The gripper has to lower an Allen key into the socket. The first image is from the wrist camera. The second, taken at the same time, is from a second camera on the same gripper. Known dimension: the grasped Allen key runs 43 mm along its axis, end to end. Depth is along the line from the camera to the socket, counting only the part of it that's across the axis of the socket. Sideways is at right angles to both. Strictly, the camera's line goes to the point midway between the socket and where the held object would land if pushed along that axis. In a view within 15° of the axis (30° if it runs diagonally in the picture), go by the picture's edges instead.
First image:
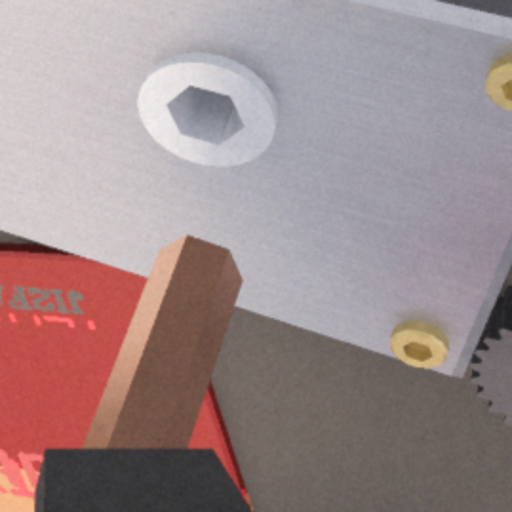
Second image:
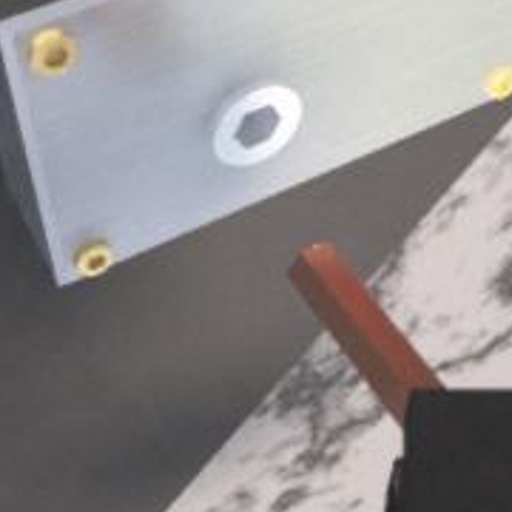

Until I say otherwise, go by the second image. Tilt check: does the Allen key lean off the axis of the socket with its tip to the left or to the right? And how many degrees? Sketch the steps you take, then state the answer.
Tip at (310, 261)
20 mm back along its center line: (402, 380)
If it were straight, that would be at (401, 382)
The difference has a component of 2.0 px to the right
At about 8.66 px/mm, that's 2.0 / 8.66 = 0.2 mm
Its back end leans asin(0.2 / 20) = 1° that way, so its tip points to the left
So: left, 1°

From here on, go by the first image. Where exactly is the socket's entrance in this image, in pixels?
(204, 115)

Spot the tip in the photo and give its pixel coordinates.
(202, 261)

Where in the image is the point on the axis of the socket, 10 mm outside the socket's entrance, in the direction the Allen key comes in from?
(180, 178)

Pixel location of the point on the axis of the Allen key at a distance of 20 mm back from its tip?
(140, 431)

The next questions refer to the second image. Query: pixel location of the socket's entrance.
(257, 127)

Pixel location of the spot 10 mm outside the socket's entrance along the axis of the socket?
(294, 172)

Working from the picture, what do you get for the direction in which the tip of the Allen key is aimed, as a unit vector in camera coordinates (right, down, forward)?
[-0.46, -0.57, 0.68]

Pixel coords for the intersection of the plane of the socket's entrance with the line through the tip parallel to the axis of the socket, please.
(228, 152)

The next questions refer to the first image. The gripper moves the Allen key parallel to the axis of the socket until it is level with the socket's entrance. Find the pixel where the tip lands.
(256, 110)

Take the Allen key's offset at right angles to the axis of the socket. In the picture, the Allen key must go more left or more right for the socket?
More left

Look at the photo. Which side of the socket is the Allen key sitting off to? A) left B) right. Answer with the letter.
B
